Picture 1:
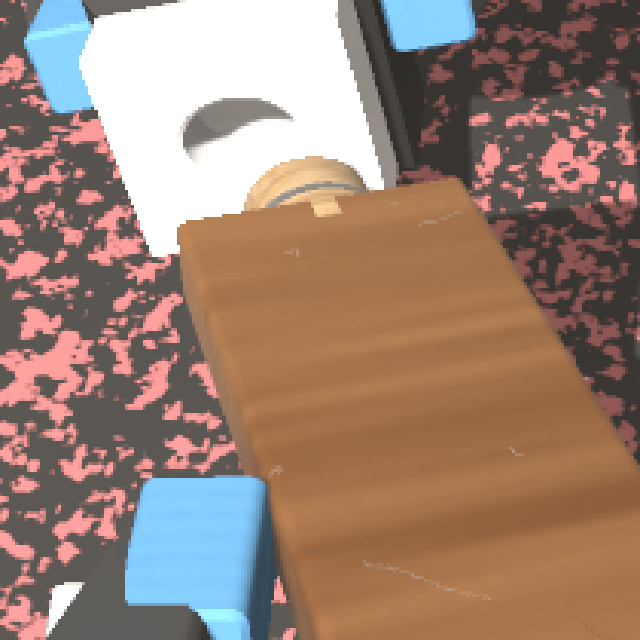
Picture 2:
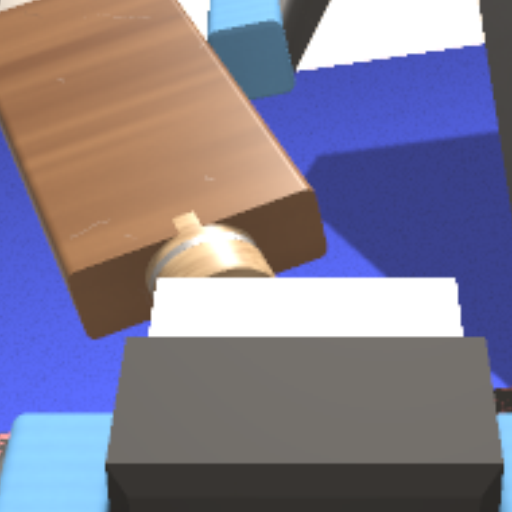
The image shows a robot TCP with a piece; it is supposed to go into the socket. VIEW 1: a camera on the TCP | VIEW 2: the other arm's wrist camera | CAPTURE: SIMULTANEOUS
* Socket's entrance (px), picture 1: (239, 142)
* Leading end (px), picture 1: (304, 196)
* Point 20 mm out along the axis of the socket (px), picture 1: (210, 260)
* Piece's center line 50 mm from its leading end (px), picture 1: (465, 537)
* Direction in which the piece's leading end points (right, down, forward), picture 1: [-0.29, -0.57, 0.77]
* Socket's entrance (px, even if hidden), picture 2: (306, 385)
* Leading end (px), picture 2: (224, 307)
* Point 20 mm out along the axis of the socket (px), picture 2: (307, 262)
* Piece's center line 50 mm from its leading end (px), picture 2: (102, 87)
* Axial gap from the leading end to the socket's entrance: 12 mm
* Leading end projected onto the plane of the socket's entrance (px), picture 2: (218, 384)
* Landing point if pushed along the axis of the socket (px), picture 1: (317, 127)
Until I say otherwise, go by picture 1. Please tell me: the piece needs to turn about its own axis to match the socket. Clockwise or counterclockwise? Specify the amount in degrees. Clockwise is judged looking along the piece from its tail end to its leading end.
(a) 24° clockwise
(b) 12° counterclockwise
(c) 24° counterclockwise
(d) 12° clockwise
b
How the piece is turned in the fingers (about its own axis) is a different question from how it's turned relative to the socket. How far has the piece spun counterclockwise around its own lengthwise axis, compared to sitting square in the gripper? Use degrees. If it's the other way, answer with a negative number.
0
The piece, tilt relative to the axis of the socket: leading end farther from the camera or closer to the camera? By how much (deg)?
Farther, 8°
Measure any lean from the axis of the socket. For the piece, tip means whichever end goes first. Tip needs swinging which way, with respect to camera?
Toward the camera.
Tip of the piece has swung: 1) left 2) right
1
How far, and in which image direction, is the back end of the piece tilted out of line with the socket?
17° to the right
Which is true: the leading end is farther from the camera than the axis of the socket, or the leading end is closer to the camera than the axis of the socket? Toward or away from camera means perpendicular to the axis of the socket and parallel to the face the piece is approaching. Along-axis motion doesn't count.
Closer
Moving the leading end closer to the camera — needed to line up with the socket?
No
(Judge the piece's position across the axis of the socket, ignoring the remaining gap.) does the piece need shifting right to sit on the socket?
no
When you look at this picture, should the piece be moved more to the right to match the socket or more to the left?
left
